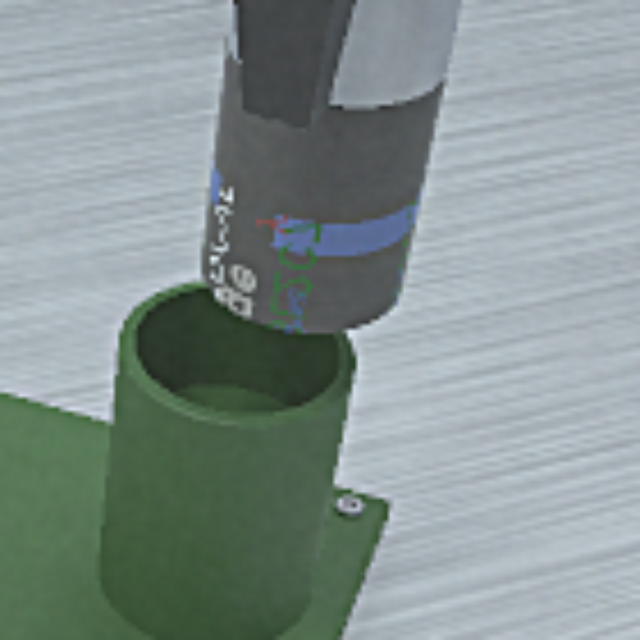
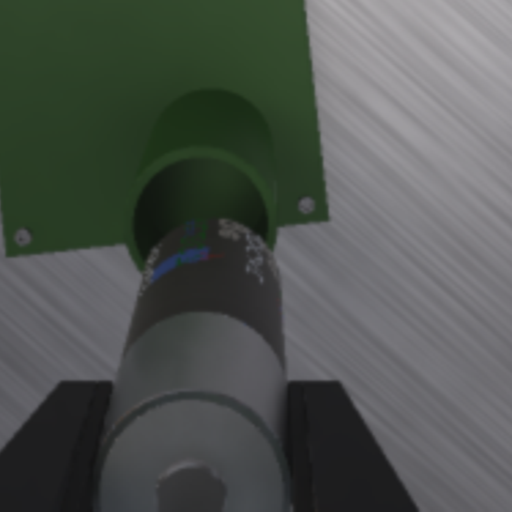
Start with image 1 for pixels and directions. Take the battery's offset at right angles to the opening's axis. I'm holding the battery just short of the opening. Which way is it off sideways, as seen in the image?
Right.
